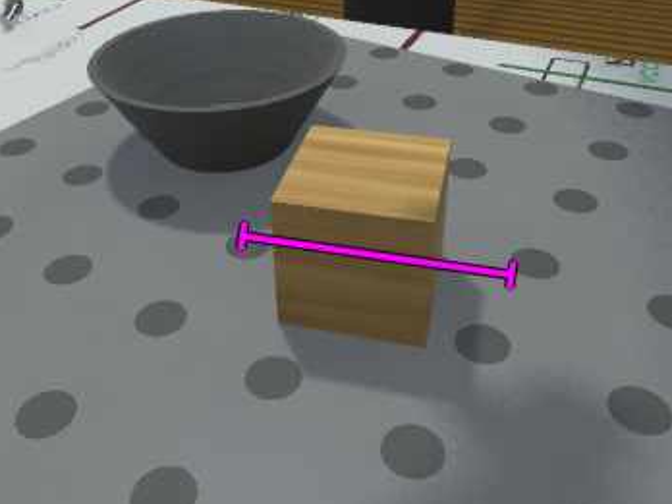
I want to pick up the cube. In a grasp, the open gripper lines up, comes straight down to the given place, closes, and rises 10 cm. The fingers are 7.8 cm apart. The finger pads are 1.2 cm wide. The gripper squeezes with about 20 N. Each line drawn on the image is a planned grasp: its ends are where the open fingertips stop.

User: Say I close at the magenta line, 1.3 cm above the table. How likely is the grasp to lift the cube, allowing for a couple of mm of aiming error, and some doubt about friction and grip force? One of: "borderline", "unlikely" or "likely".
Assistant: likely
